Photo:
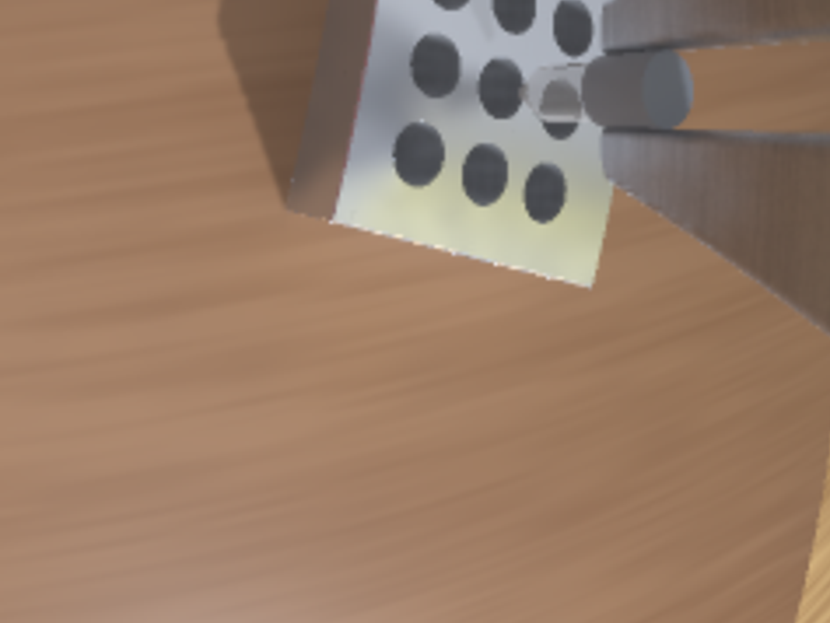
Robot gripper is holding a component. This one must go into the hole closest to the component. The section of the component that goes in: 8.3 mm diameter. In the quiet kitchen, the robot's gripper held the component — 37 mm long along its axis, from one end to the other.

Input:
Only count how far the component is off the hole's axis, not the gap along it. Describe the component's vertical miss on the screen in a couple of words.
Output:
Too far down

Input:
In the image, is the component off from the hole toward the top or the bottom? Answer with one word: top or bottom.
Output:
bottom

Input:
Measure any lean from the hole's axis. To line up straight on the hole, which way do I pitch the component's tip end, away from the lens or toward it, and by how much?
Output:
Toward the lens, 5.0°

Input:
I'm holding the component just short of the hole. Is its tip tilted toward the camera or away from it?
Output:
Away from the camera.

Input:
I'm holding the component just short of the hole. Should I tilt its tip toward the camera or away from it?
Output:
Toward the camera.
